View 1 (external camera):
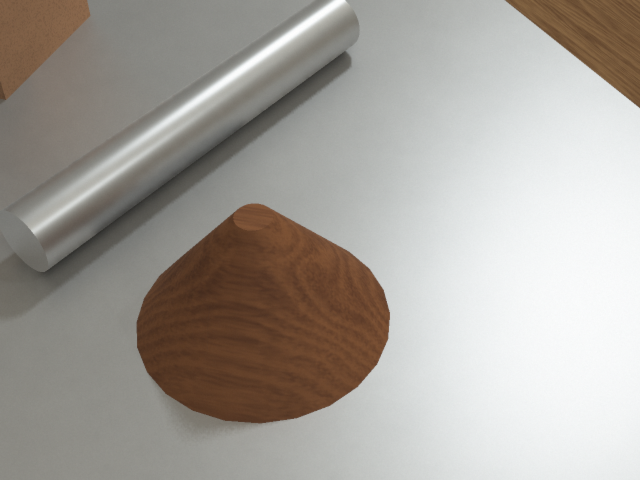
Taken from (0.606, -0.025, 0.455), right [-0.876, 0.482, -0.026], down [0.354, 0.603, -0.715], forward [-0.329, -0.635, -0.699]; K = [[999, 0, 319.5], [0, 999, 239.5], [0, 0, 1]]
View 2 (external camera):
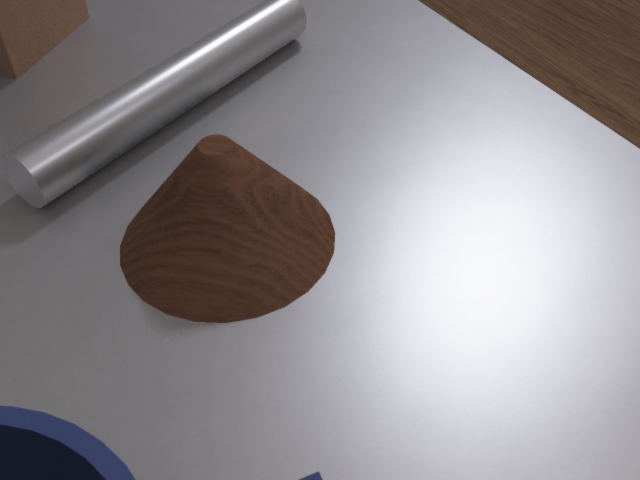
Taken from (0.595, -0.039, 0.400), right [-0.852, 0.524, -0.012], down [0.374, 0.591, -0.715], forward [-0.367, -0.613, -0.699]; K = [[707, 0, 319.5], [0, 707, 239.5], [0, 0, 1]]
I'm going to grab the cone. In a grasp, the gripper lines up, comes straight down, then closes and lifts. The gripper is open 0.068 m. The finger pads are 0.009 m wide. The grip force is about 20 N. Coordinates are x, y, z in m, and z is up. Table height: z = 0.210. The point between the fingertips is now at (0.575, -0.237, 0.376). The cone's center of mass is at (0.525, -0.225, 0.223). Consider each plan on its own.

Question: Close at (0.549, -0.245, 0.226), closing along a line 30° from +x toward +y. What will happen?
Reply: A finger catches its edge, and pushes it aside.

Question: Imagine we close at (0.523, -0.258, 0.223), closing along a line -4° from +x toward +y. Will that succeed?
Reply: No
